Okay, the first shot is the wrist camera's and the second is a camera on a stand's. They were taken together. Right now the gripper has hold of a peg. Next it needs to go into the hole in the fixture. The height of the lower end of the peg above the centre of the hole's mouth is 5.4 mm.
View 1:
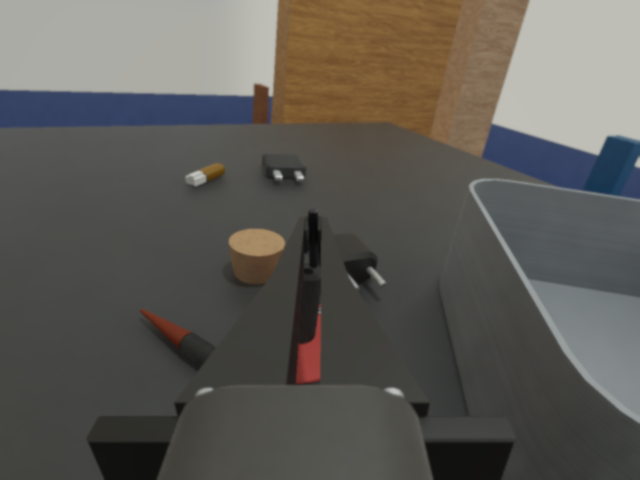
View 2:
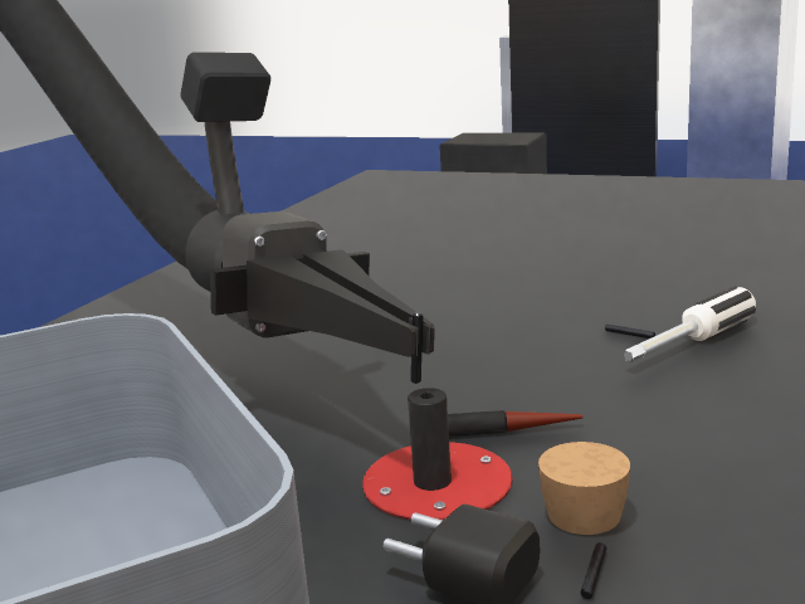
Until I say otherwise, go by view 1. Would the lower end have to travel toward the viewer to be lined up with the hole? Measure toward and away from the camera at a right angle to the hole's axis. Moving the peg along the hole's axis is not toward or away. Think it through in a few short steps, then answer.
View 1: lower end at (313, 266), hole at (307, 270)
View 2: lower end at (415, 382), hole at (427, 395)
Let g be the gap along the axis, d the offset away from view 1's camera, and s the offset to the right in view 1
s ≈ 2.5 mm
In view 1 it looks 2.3 mm out along the axis: 0.84 g + 0.54 d = 2.3
In view 2 it looks 5.8 mm out along the axis: 0.91 g - 0.36 d - 0.22 s = 5.8
Solving: g = 5.4 mm, d = -4.1 mm
So: no
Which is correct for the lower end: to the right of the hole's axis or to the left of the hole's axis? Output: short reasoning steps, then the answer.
Lower end at (313, 266), hole at (307, 270)
Gap along the axis ≈ 5.4 mm
Pushed straight in, it lands at (312, 276)
Its miss has a component of 5.2 px to the right
Scale that way ≈ 2.06 px/mm
Offset = 5.2 / 2.06 = 2.5 mm
So: right
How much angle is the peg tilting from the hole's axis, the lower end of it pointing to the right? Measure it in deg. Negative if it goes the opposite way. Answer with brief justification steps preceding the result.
Lower end at (313, 266)
20 mm back along its center line: (313, 229)
If it were straight, that would be at (318, 229)
The difference has a component of 5.2 px to the left
At about 2.22 px/mm, that's 5.2 / 2.22 = 2.3 mm
Its rear end leans asin(2.3 / 20) = 7° that way, so its lower end points to the right
So: 7
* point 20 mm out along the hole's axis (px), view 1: (312, 234)
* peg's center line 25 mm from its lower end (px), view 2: (417, 324)
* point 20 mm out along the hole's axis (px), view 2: (424, 350)
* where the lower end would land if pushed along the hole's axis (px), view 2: (416, 394)
